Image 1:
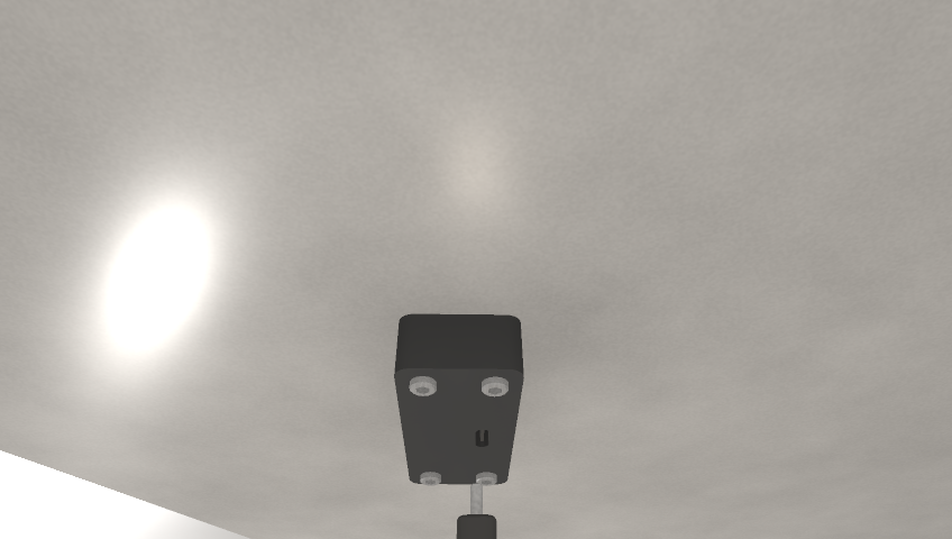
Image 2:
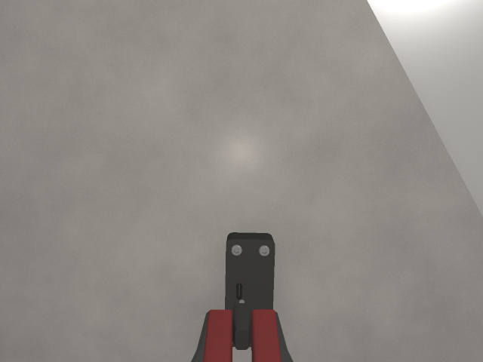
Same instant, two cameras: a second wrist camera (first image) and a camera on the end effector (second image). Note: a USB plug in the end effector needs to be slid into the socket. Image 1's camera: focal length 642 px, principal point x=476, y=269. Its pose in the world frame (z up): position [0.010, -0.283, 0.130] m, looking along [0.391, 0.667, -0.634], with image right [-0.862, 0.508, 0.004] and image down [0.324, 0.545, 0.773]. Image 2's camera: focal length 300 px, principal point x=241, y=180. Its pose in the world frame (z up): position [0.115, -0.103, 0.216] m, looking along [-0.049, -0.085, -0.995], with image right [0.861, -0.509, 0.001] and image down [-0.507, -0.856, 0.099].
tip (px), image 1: x=476, y=490
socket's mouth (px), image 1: x=482, y=438
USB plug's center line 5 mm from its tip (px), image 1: x=476, y=514
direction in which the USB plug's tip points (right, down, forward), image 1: [0.00, -0.77, 0.63]
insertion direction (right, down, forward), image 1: [0.00, -0.77, 0.63]
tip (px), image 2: x=241, y=307
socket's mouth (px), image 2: x=239, y=291
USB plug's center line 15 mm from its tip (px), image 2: x=241, y=326
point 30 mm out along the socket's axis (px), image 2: x=238, y=324
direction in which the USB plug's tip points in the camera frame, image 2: [0.00, -0.10, 1.00]
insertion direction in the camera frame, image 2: [0.00, -0.10, 1.00]
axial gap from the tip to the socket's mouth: 1.25 cm
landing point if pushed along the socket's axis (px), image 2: x=241, y=295
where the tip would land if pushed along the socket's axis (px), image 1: x=476, y=434
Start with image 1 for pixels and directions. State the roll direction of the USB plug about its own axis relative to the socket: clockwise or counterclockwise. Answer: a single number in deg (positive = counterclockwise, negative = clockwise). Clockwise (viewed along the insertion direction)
+1
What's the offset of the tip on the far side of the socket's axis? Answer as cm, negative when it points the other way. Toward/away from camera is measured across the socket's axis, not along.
-0.21
